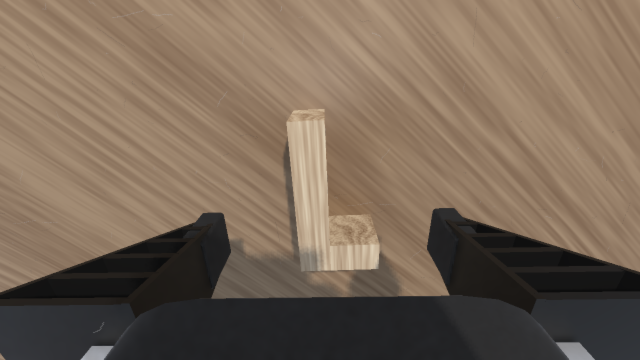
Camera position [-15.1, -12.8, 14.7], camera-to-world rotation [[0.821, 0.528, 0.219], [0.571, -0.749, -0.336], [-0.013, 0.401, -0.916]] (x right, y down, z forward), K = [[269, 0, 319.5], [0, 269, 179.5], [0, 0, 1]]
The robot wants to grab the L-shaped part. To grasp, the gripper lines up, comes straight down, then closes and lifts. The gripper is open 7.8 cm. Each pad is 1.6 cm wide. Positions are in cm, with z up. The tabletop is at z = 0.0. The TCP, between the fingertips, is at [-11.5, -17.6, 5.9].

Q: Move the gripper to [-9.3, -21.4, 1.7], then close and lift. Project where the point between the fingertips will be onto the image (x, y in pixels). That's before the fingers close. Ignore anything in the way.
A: [318, 252]

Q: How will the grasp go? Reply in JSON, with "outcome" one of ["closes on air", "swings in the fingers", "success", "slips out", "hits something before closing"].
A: {"outcome": "success"}

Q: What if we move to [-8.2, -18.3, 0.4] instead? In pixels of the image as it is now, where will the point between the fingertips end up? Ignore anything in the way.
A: [364, 213]

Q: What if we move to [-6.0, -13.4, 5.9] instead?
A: [509, 224]

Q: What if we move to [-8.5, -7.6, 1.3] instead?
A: [510, 49]

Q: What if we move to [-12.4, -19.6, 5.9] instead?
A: [279, 254]

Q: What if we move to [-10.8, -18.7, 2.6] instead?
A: [324, 214]

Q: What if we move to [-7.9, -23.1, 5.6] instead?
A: [320, 339]

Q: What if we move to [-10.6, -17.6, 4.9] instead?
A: [343, 227]

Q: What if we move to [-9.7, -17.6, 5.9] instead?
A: [363, 252]
